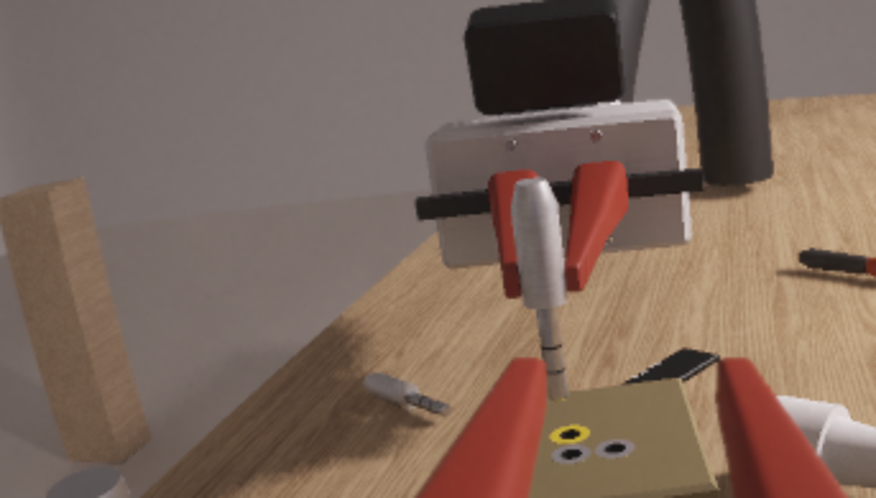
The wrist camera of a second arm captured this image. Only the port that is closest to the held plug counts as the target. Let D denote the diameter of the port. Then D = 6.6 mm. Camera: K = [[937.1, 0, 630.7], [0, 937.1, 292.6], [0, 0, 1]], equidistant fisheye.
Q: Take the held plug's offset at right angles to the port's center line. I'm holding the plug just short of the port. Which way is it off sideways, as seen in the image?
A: Left.
